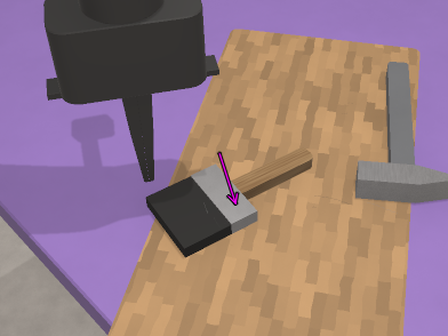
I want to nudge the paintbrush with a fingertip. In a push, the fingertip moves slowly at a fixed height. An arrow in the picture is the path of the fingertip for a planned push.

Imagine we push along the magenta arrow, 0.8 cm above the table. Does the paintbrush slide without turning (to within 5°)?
No.
